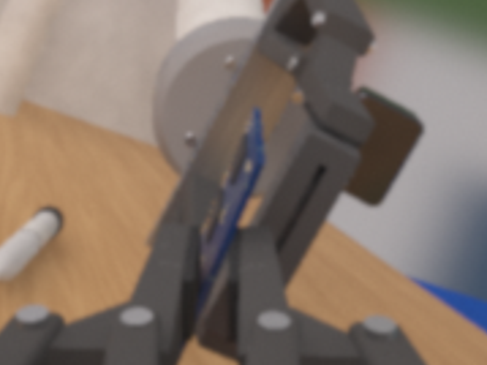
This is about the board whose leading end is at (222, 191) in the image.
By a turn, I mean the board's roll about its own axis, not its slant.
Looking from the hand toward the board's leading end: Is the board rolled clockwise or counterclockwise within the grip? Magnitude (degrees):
Clockwise, 21 degrees
